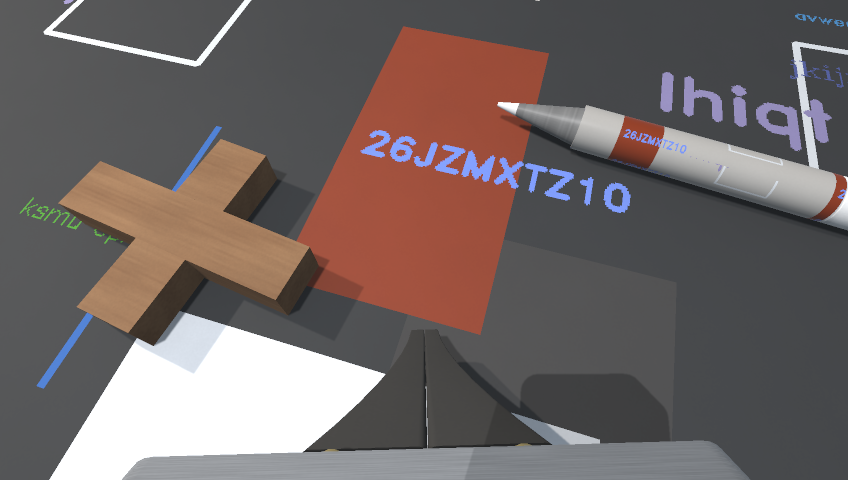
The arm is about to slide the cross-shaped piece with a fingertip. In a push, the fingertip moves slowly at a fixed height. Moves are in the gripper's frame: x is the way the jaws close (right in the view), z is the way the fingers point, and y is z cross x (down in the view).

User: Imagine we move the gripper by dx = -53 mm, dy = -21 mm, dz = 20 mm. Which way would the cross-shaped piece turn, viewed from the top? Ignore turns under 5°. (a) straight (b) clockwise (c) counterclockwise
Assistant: a

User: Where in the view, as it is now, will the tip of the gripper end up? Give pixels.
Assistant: (273, 272)

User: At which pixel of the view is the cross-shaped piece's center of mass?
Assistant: (189, 234)
